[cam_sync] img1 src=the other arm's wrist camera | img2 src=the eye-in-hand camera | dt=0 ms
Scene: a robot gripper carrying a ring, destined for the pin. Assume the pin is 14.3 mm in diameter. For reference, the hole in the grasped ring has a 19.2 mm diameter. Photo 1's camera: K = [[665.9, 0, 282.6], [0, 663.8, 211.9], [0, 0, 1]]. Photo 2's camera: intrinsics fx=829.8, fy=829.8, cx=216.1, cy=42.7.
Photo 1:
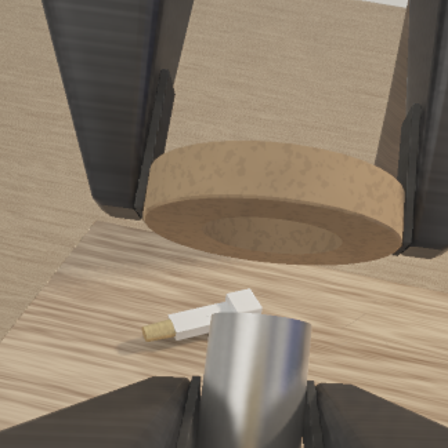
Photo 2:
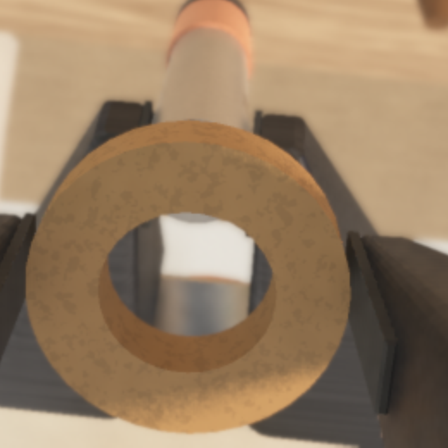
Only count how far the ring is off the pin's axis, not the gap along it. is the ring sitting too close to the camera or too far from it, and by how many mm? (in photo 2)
too far from the camera, 6.7 mm
